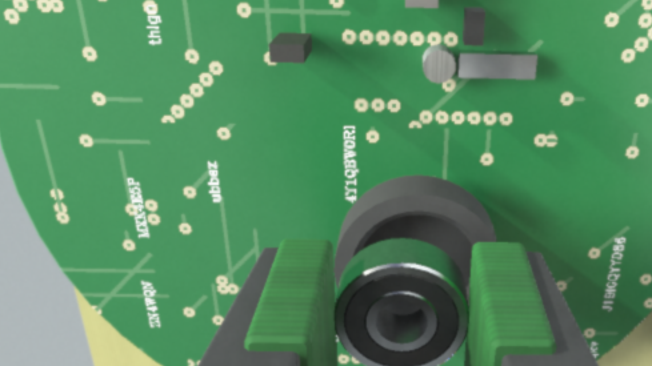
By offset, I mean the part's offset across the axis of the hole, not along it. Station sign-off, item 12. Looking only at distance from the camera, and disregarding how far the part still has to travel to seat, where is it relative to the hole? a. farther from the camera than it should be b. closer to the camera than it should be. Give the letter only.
b
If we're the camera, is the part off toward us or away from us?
toward us
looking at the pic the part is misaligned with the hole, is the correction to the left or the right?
to the right
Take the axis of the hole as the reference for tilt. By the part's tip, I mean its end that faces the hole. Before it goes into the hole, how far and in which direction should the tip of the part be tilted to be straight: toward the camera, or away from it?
2° away from the camera
